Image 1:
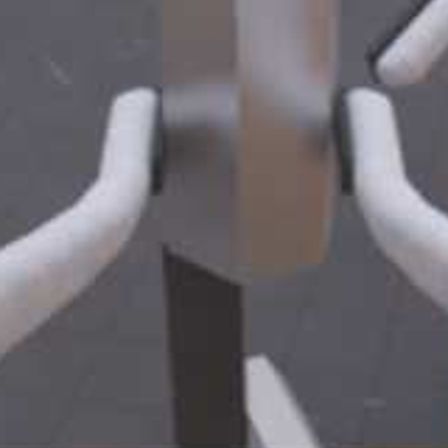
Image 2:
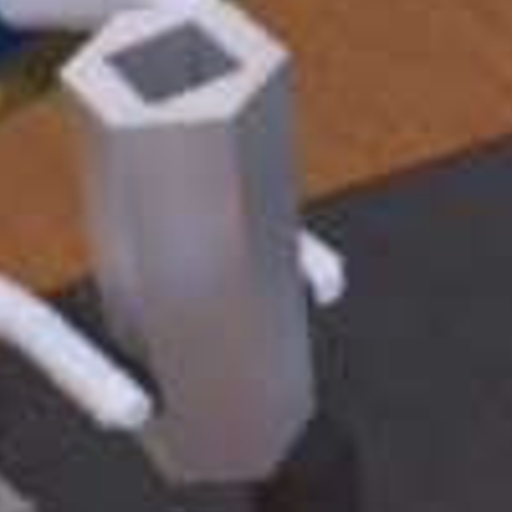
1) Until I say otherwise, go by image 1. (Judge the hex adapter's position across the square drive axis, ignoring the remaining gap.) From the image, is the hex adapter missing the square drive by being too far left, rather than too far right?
No

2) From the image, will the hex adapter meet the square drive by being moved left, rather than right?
Yes

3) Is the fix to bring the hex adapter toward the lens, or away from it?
Away from the lens, 6.4 mm.

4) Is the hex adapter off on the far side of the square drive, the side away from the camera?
No

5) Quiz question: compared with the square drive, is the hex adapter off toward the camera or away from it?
Toward it

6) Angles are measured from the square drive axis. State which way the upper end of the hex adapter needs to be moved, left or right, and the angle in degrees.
Left, 1.5 degrees

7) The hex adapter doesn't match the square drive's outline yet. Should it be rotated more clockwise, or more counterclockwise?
It should be rotated more counterclockwise.

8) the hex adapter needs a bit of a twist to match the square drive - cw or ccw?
ccw

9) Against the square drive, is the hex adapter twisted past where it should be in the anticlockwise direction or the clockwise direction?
clockwise
